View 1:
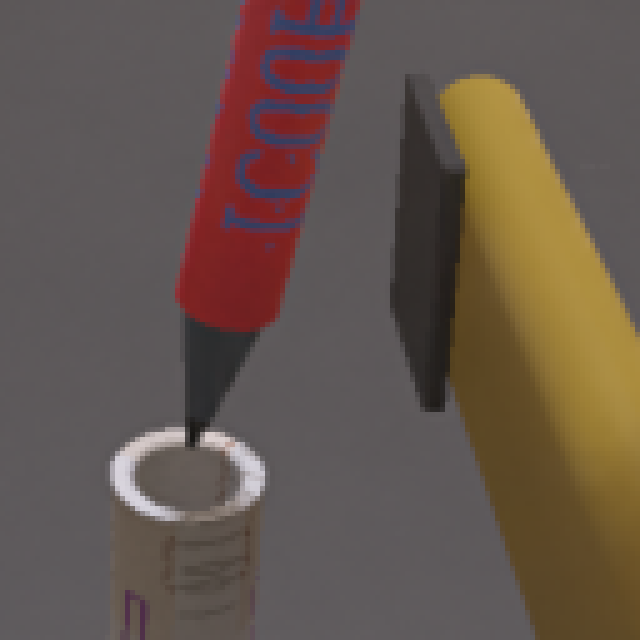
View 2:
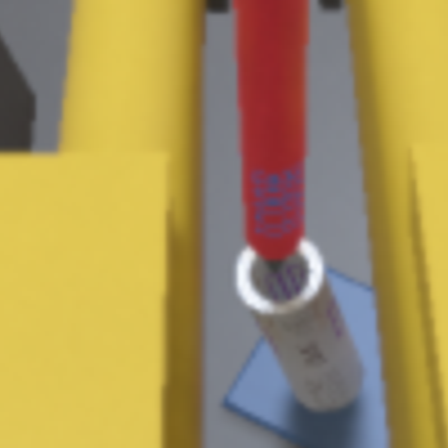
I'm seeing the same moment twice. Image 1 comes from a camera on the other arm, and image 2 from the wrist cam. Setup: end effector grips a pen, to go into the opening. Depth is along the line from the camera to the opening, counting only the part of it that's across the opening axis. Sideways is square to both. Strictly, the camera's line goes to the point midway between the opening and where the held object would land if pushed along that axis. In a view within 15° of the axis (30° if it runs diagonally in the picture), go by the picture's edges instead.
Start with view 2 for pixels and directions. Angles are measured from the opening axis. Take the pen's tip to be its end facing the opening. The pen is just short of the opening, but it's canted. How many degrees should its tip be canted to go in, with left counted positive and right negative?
-9°
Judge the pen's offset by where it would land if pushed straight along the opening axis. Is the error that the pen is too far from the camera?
No
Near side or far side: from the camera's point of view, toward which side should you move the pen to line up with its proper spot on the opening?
Far side
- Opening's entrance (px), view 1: (188, 474)
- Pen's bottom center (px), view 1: (191, 447)
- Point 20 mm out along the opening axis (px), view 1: (197, 254)
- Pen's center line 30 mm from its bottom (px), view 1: (277, 98)
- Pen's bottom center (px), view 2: (274, 271)
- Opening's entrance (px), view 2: (279, 272)
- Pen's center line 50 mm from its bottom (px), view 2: (272, 105)
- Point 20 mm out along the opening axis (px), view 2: (252, 215)
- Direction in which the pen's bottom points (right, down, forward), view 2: [-0.02, 0.54, 0.84]
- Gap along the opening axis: 3.5 mm
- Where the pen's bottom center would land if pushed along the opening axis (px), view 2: (279, 280)
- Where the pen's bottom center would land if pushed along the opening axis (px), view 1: (189, 483)
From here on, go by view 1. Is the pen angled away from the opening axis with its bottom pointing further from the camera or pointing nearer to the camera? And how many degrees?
Nearer, 1°
